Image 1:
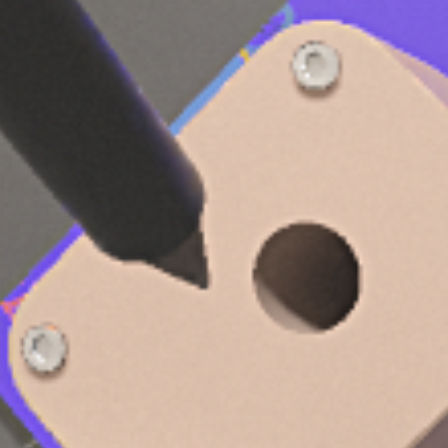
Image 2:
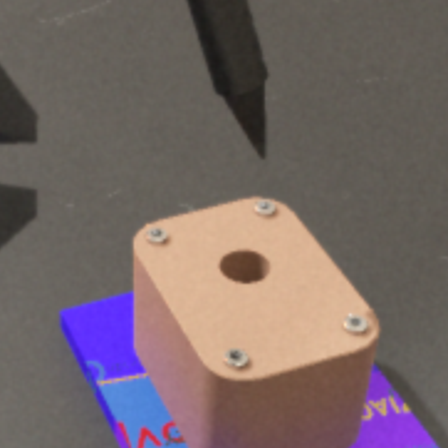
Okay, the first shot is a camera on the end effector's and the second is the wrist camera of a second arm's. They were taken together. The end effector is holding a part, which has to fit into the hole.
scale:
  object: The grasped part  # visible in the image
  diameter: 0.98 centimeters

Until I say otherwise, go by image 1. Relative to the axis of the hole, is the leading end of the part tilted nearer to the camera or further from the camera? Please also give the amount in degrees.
2° nearer

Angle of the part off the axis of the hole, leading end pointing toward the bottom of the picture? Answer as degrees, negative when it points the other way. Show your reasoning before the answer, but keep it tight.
Leading end at (204, 283)
30 mm back along its center line: (77, 117)
If it were straight, that would be at (56, 262)
The difference has a component of 147.0 px toward the top of the picture
At about 14.25 px/mm, that's 147.0 / 14.25 = 10.3 mm
Its tail end leans asin(10.3 / 30) = 20° that way, so its leading end points toward the bottom of the picture
Final answer: 20
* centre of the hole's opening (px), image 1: (306, 277)
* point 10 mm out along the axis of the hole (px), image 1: (271, 271)
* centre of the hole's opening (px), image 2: (244, 266)
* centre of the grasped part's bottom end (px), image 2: (263, 158)
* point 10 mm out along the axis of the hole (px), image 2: (248, 226)
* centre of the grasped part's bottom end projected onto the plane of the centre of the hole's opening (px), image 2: (253, 269)
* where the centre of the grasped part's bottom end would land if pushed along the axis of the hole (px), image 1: (304, 298)

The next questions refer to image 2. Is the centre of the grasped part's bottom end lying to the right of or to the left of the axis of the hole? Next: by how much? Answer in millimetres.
1.7 mm right

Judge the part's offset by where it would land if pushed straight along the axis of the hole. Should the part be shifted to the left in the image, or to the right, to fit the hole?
It should be shifted to the left.
